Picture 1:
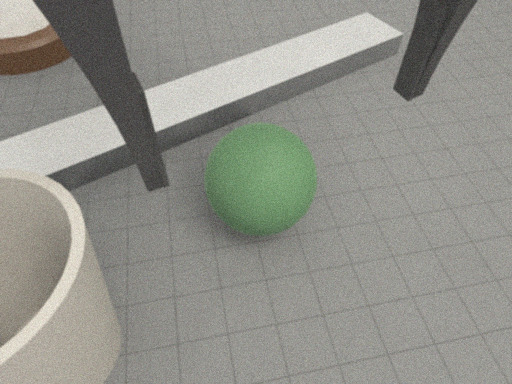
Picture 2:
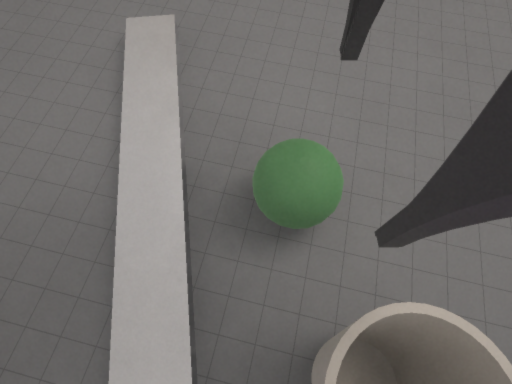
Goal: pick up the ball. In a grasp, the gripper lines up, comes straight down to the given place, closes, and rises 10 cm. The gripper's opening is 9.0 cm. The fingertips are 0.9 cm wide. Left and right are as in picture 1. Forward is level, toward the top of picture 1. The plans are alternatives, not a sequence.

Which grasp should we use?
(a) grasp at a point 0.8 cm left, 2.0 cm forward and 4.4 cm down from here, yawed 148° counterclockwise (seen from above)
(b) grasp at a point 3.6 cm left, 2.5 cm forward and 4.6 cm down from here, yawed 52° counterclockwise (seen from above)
(a)

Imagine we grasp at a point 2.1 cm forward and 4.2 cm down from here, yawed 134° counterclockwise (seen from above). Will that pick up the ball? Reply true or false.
true

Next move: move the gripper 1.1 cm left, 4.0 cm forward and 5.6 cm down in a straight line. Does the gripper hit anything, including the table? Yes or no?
No

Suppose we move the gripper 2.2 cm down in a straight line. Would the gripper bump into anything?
No
